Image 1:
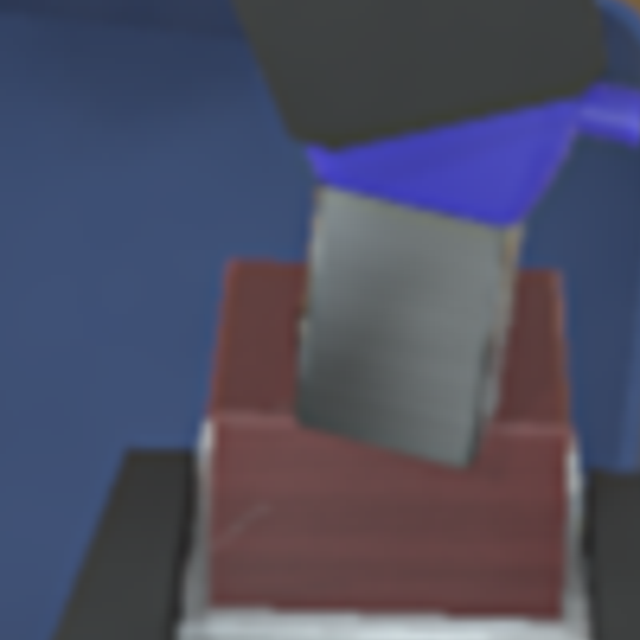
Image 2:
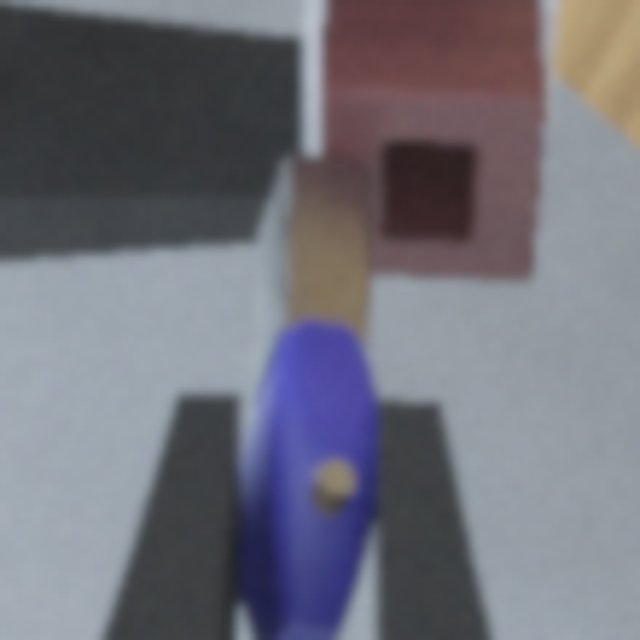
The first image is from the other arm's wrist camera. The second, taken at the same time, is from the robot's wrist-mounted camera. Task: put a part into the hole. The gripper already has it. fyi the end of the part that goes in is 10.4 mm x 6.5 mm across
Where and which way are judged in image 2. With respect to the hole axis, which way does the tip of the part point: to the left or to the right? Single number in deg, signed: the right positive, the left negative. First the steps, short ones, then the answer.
Tip at (315, 196)
30 mm back along its center line: (304, 582)
If it were straight, that would be at (300, 558)
The difference has a component of 3.0 px to the right
At about 15.51 px/mm, that's 3.0 / 15.51 = 0.2 mm
Its rear end leans asin(0.2 / 30) = 0° that way
Answer: 0
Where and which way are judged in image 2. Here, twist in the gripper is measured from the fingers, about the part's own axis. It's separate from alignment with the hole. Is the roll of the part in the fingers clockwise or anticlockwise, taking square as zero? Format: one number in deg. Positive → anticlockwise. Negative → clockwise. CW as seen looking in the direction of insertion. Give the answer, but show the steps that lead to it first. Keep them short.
Across its tip, its midline runs from (274, 190) to (356, 203)
Square in the fingers, that would run from (273, 195) to (357, 198)
So it's rolled about 12° clockwise
Answer: -12
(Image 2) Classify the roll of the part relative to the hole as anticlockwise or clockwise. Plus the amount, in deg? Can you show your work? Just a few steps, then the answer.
Across its tip, its midline runs from (274, 190) to (356, 203)
Matched to the hole, that would run from (273, 195) to (357, 198)
So it's rolled about 12° clockwise
Answer: Clockwise, 12 degrees
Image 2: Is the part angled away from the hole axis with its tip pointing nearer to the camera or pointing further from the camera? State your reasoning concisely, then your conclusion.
Tip at (315, 196)
30 mm back along its center line: (304, 582)
If it were straight, that would be at (300, 558)
The difference has a component of 25.9 px further from the camera
At about 9.12 px/mm, that's 25.9 / 9.12 = 2.8 mm
Its rear end leans asin(2.8 / 30) = 5° that way, so its tip points nearer to the camera
Answer: Nearer
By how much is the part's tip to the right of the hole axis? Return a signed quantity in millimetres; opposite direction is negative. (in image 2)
-8.3
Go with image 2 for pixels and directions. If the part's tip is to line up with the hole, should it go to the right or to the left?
Right
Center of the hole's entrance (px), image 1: (391, 338)
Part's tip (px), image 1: (393, 415)
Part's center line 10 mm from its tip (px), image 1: (414, 257)
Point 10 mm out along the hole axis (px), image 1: (394, 186)
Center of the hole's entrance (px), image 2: (428, 192)
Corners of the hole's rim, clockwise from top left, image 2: (381, 139), (480, 142), (474, 243), (379, 239)
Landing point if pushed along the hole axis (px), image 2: (315, 189)
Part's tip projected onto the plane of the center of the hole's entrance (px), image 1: (393, 425)
